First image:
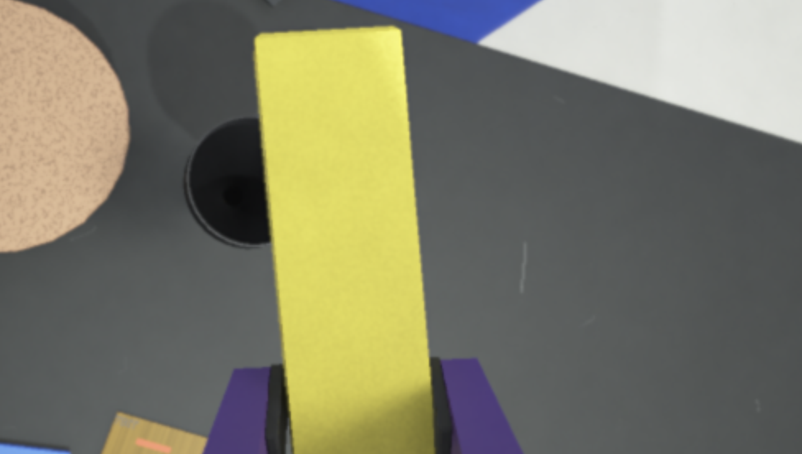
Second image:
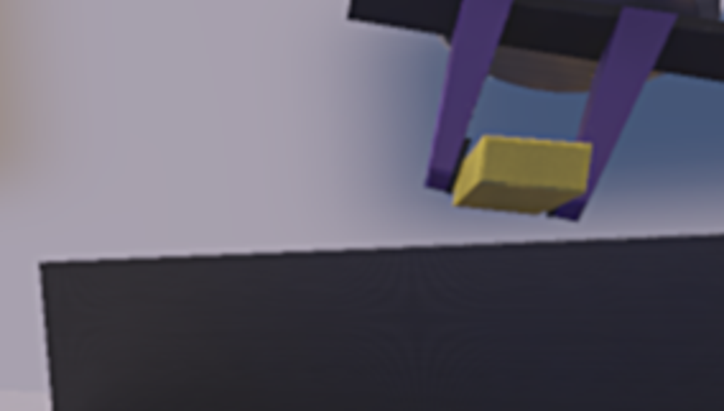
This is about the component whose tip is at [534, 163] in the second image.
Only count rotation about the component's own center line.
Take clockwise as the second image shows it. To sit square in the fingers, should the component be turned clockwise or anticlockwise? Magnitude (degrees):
9° clockwise

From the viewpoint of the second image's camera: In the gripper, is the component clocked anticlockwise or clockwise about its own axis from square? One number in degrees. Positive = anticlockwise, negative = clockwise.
9

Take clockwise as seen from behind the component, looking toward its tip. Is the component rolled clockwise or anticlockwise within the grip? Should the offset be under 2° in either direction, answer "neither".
Clockwise
